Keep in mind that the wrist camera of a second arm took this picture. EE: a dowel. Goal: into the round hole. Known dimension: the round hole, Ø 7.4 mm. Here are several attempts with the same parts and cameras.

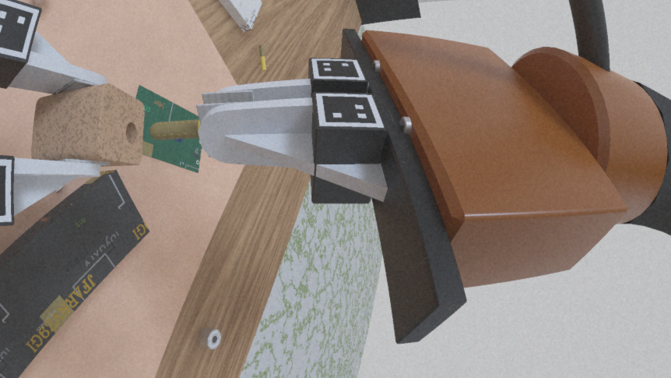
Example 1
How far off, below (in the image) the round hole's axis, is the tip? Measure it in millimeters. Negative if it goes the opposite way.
0.0

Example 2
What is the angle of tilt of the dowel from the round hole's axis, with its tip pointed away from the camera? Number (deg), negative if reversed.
0

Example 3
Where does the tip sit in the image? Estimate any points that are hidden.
x=150, y=131

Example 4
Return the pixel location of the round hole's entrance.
x=131, y=133

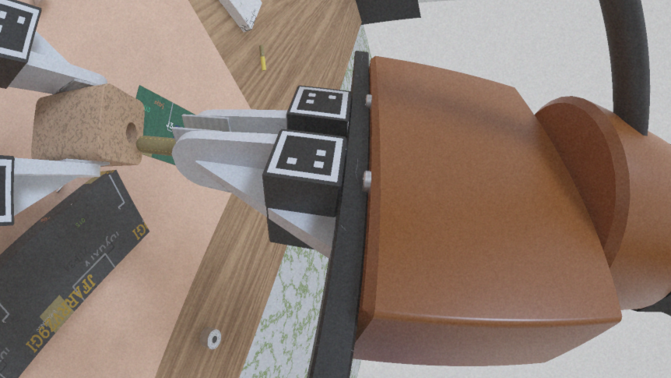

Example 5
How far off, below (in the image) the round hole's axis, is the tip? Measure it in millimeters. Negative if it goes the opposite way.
3.8

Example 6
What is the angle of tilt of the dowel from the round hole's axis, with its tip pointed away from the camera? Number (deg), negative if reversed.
9

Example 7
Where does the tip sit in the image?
x=138, y=143

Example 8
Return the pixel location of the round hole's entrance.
x=131, y=133

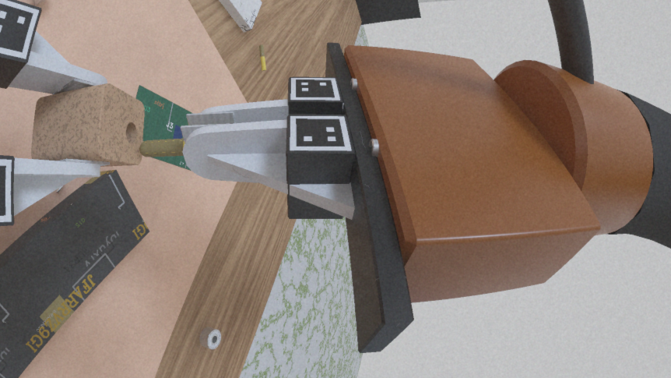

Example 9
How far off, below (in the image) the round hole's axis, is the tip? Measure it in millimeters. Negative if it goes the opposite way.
5.7

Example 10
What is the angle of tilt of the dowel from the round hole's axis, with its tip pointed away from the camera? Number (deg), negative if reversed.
0

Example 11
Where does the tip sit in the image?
x=140, y=149

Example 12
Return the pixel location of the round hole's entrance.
x=131, y=133

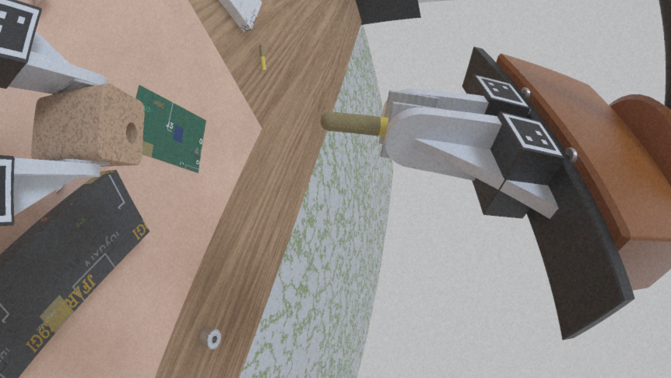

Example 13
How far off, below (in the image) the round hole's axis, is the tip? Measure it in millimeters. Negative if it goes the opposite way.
-1.8

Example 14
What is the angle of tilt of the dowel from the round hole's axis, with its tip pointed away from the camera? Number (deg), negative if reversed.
6

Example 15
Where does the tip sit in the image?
x=320, y=120

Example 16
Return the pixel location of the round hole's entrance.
x=131, y=133

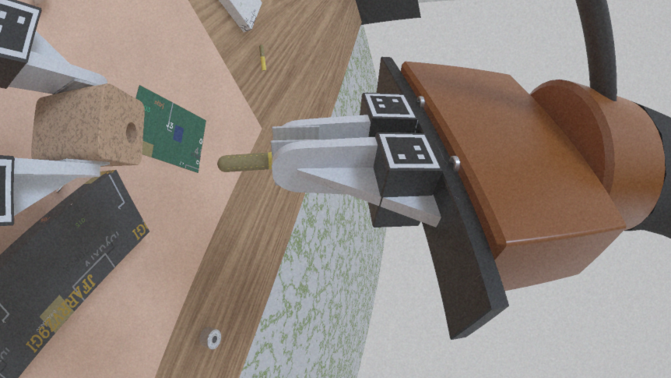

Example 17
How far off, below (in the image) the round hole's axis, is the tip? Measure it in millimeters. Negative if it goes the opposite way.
11.9

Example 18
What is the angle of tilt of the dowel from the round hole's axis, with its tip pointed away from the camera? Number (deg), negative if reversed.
-5

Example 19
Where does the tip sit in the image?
x=217, y=164

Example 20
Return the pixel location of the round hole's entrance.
x=131, y=133

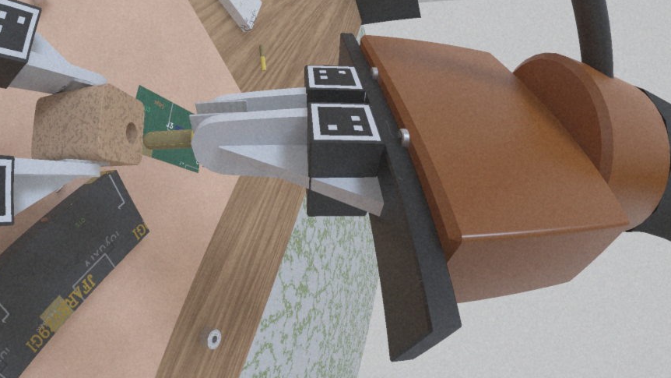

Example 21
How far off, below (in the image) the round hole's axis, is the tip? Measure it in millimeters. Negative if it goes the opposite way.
3.0

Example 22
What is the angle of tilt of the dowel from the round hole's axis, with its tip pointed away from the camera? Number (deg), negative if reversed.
0

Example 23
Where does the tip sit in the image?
x=144, y=141

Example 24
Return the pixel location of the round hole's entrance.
x=131, y=133

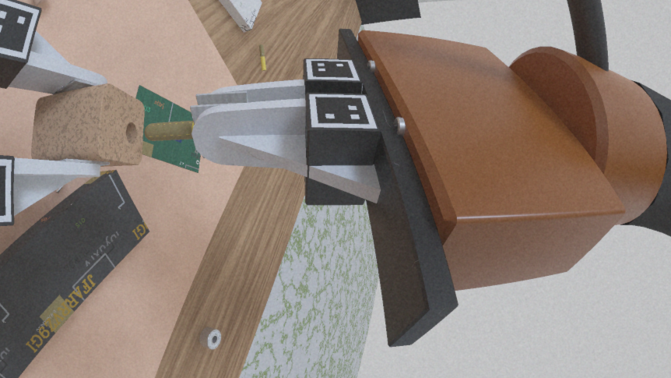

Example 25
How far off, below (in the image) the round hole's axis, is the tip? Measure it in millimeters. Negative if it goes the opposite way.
0.2

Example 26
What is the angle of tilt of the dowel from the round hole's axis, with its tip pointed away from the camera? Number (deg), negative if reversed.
0

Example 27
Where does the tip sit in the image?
x=145, y=132

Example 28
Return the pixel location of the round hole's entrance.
x=131, y=133
